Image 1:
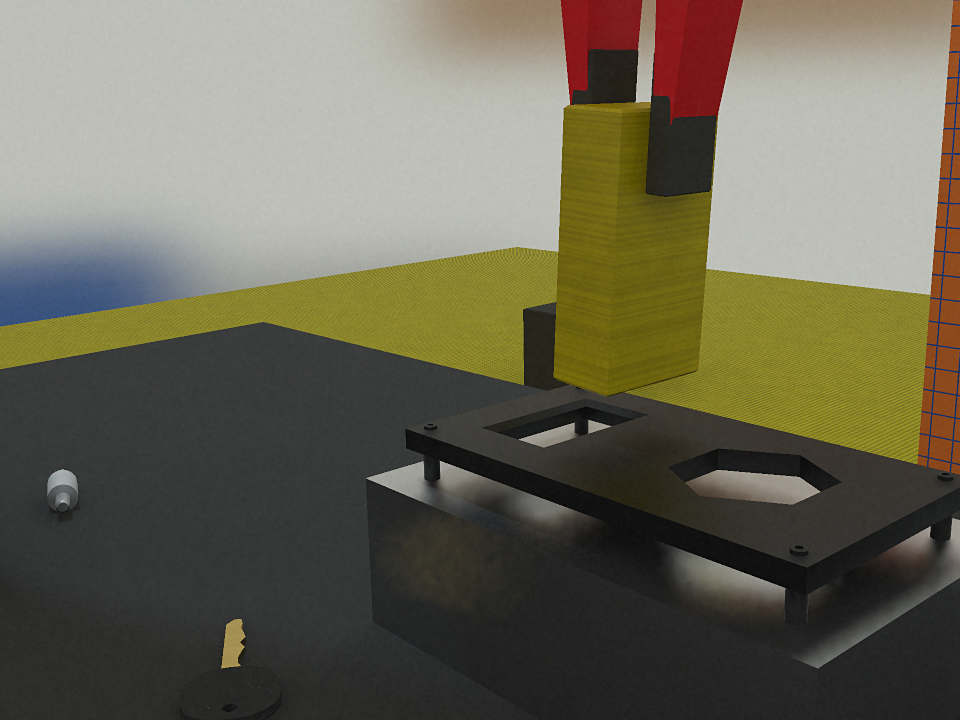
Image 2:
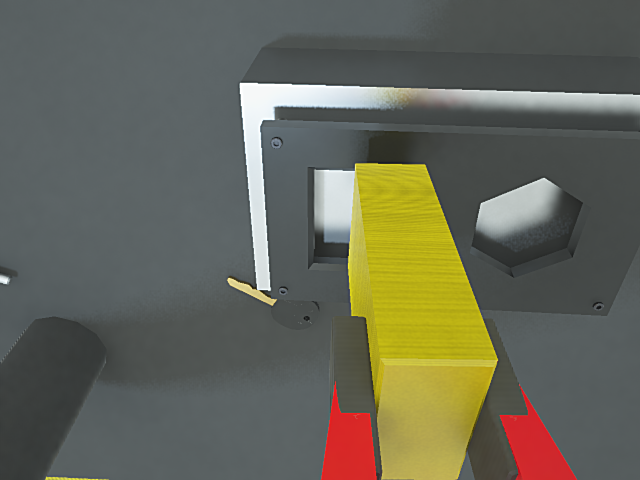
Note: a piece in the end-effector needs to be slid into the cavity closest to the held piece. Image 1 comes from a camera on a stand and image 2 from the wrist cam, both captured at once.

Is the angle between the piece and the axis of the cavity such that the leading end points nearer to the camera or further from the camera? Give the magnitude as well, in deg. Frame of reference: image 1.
Further, 3 degrees

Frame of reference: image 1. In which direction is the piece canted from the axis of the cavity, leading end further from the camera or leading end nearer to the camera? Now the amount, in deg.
Further, 3 degrees

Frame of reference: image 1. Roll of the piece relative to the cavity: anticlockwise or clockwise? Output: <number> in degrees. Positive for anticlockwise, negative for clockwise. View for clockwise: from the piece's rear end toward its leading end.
-1

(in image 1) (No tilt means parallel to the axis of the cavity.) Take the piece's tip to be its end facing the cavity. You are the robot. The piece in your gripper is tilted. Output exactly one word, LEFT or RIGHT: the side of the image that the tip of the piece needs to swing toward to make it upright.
RIGHT
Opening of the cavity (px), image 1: (566, 421)
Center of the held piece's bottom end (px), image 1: (626, 376)
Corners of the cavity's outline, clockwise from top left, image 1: (490, 427), (586, 400), (639, 414), (543, 444)
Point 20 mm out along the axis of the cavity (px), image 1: (566, 358)
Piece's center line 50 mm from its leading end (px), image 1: (636, 212)
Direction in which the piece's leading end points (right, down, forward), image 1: [-0.02, 0.96, 0.29]
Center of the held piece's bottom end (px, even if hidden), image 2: (383, 217)
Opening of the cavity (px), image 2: (343, 223)
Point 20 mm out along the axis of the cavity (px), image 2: (342, 255)
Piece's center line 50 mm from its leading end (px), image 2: (403, 323)
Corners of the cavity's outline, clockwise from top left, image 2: (313, 172), (378, 174), (370, 268), (313, 266)
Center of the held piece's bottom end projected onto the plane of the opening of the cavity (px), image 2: (382, 195)
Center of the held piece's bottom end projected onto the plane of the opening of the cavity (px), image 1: (626, 421)

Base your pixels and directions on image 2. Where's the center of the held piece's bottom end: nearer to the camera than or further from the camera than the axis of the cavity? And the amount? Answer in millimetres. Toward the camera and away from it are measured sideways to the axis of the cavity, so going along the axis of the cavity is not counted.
Nearer, 12 mm

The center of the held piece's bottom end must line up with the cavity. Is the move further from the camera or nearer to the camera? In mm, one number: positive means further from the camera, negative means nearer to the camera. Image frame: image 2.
12

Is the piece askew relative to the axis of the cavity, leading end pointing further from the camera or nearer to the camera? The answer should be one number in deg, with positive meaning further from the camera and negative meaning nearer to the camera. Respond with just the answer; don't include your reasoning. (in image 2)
-1
